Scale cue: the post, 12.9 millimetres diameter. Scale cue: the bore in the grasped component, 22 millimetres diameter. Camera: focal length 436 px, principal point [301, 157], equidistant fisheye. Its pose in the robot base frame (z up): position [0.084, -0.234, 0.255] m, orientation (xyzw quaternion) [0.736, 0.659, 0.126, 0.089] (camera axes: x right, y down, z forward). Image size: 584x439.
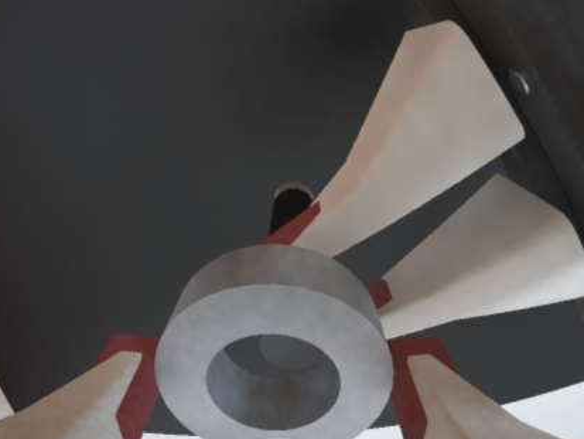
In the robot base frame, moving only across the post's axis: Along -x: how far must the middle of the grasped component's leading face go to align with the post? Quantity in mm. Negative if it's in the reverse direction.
-2.9
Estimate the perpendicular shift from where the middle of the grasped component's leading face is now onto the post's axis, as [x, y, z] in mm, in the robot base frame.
[2.9, 2.8, 0.4]
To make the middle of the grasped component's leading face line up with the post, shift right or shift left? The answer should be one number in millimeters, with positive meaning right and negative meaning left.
3.2
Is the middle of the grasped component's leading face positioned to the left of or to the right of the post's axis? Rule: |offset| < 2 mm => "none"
left
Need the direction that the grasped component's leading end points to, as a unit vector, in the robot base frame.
[0.10, 0.05, -0.99]
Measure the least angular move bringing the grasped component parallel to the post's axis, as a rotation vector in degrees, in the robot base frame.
[0, 0, 0]
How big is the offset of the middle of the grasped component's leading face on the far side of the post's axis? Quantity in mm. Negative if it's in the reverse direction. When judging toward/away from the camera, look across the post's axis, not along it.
-2.5
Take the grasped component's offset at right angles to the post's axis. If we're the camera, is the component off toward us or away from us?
toward us
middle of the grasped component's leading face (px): [276, 336]
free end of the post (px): [292, 344]
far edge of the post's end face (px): [291, 369]
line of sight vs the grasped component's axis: 36°
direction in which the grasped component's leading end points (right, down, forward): [-0.01, -0.21, 0.98]
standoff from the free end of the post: 0.8 mm
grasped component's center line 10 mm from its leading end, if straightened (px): [274, 369]
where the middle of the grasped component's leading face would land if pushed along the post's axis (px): [276, 334]
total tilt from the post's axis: 0°
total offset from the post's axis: 4.1 mm
